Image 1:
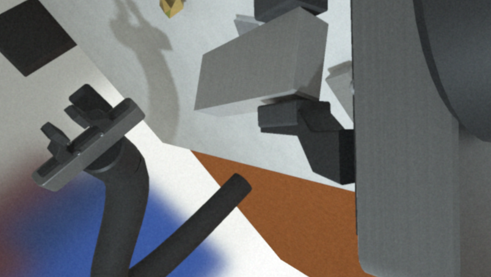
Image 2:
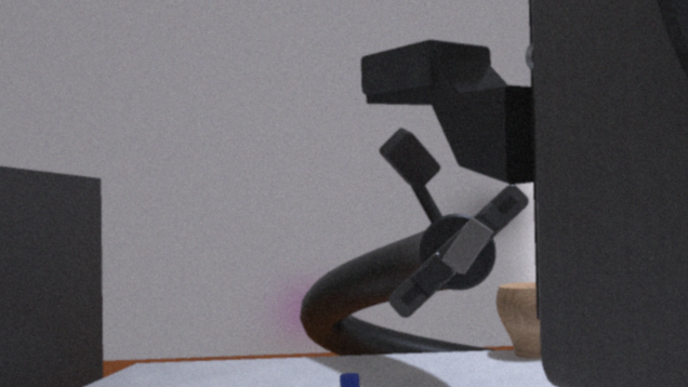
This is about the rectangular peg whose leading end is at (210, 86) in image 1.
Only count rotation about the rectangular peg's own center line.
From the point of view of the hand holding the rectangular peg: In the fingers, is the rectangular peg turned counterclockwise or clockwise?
Clockwise
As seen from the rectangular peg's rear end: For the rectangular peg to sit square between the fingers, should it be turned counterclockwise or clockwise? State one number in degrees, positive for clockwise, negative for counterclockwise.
-12
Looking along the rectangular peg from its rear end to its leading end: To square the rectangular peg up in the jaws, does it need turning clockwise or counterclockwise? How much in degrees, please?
Counterclockwise, 12°
